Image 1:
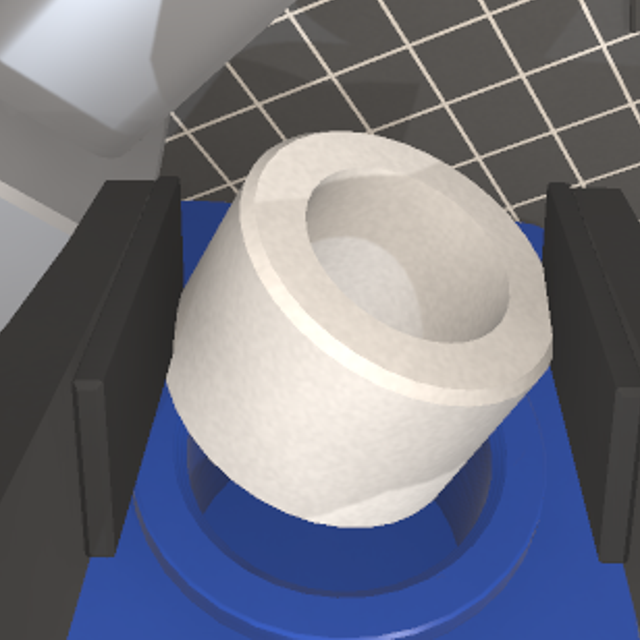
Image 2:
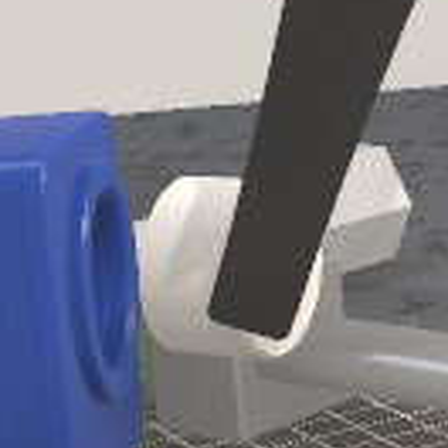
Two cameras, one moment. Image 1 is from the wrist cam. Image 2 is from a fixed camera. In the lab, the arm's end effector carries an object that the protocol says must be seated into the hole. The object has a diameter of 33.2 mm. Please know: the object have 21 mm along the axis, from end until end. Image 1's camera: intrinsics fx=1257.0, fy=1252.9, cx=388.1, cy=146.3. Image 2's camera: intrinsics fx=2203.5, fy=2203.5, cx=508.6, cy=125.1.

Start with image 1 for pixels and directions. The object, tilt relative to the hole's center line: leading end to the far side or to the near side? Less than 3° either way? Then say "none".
Near side
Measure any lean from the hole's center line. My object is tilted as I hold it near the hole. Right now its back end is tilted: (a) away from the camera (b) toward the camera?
a
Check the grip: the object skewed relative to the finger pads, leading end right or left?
Left
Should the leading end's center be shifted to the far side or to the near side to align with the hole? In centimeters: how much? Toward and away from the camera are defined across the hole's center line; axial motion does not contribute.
Far side, 0.20 cm
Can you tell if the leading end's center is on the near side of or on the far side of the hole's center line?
Near side
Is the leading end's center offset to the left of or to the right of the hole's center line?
Left
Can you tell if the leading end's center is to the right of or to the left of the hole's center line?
Left
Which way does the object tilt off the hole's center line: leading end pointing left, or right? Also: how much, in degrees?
Left, 21°
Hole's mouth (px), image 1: (341, 440)
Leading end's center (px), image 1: (317, 381)
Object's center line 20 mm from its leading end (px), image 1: (406, 256)
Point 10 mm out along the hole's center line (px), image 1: (348, 387)
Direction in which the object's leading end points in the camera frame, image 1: [-0.45, 0.69, 0.57]
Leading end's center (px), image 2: (185, 263)
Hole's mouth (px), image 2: (114, 281)
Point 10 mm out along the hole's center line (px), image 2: (166, 277)
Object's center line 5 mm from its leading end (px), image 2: (208, 265)
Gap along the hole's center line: 1.31 cm
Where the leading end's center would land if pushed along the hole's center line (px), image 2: (116, 267)
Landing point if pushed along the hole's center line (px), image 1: (310, 453)
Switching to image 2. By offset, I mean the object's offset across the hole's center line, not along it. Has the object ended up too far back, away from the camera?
Yes
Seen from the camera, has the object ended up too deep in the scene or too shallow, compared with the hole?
Too deep
